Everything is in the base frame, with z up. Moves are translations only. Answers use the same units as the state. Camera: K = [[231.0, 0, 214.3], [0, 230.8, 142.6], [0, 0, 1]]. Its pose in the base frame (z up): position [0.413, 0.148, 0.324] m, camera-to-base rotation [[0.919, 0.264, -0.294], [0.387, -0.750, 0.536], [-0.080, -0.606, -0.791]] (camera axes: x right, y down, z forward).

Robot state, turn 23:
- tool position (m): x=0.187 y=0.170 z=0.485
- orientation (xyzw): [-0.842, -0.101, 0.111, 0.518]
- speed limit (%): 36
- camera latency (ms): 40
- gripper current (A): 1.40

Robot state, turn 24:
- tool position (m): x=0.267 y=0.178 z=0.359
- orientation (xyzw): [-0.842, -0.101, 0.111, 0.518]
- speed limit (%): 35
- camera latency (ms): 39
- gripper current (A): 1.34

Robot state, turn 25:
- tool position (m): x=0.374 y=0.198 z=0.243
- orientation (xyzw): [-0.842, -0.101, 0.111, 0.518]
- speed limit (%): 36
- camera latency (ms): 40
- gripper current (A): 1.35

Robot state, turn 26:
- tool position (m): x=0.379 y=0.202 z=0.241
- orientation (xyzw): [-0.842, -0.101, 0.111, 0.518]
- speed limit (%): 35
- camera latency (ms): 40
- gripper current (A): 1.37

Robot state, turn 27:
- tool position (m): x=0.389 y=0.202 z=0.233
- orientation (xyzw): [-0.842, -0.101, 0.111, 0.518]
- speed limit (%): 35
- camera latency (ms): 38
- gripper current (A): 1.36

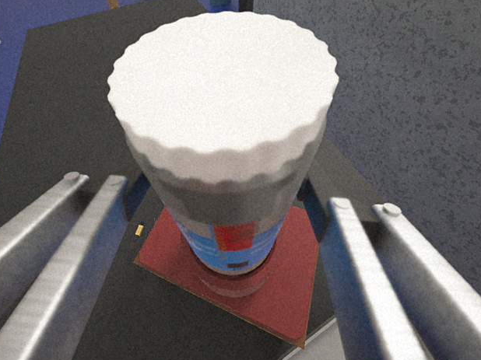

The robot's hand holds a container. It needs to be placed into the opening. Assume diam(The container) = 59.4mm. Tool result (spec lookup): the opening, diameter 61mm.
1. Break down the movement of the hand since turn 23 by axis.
x=0.202 y=0.032 z=-0.252
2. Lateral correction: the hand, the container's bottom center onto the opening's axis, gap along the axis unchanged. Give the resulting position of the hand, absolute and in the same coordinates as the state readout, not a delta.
x=0.389 y=0.202 z=0.233
